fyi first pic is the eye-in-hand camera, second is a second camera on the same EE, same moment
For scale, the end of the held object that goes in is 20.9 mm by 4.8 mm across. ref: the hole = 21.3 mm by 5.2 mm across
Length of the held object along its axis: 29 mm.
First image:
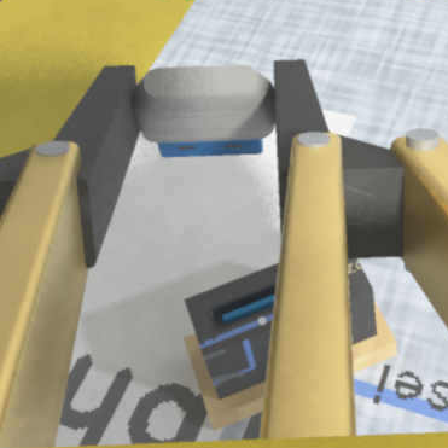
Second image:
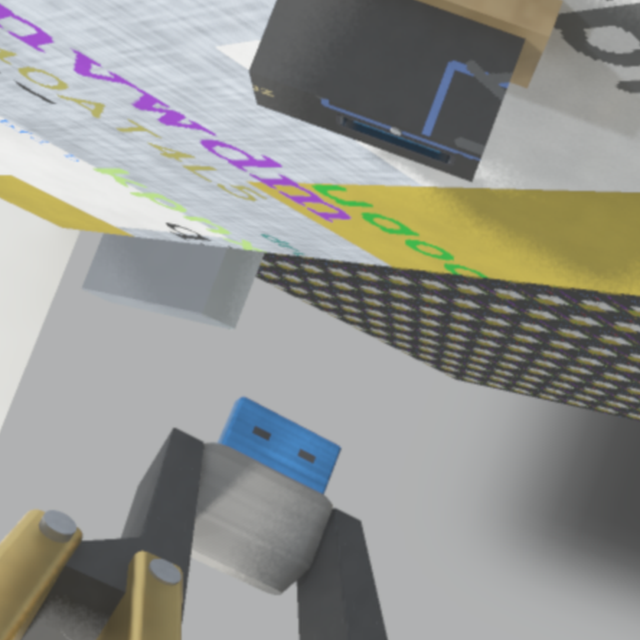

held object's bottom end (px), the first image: (211, 145)
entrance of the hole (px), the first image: (254, 303)
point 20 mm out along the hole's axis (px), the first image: (242, 256)
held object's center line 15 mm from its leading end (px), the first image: (206, 113)
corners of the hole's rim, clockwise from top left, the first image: (210, 310), (291, 278), (299, 295), (216, 328)
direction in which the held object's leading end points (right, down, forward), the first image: [0.00, 0.48, 0.88]
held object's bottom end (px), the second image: (289, 424)
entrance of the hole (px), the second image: (395, 140)
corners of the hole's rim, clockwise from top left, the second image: (340, 115), (452, 155), (449, 164), (340, 124)
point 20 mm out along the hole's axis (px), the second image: (356, 242)
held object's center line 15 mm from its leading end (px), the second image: (258, 498)
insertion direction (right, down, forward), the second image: [0.35, -0.93, 0.08]
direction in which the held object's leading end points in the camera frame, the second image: [0.34, -0.86, 0.39]
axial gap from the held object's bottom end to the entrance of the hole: 54.5 mm
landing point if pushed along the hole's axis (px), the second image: (394, 146)
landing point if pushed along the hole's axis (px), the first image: (249, 289)

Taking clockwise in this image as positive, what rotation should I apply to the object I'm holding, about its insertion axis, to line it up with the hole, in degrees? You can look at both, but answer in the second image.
-19°

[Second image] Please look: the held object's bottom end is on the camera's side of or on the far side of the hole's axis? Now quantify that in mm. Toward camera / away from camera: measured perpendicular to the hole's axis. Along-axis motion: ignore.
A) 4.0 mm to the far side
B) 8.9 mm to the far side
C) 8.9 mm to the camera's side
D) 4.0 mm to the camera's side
A

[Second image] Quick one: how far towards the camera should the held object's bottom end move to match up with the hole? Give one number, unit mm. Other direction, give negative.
+4.0

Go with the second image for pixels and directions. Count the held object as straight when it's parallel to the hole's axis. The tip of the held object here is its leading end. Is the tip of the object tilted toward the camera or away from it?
away

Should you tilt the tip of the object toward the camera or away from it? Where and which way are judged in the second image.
toward

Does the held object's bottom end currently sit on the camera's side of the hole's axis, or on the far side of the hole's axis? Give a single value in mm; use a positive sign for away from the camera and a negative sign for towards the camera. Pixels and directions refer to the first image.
+4.0

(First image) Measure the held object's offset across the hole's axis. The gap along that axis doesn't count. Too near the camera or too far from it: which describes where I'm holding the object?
Too far from it.
